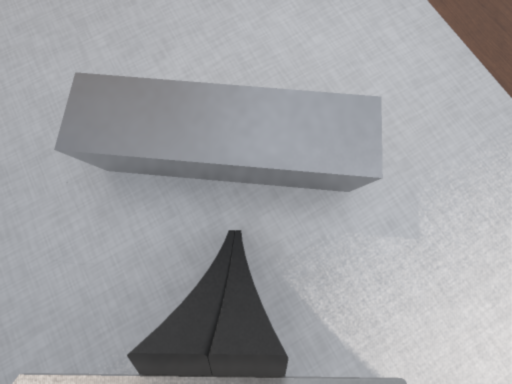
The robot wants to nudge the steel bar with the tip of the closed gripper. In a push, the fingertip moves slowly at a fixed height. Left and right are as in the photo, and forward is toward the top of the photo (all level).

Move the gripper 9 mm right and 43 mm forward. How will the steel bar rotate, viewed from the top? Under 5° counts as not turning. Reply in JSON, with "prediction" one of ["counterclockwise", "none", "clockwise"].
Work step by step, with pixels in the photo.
The push goes from [235, 234] to [254, 148].
In the photo, it goes mostly up.
The center of mass is at [226, 138]. Projected to the push's height, it's at [229, 147].
The push's line passes right of the center of mass.
Pushing up, right of the center of mass, turns it counterclockwise.
Answer: {"prediction": "counterclockwise"}

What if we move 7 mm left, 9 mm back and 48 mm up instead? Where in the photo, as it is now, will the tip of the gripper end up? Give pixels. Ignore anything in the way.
[188, 275]

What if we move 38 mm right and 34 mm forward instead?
[312, 166]

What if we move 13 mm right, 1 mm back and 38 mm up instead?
[266, 238]

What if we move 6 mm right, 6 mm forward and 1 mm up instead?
[247, 220]
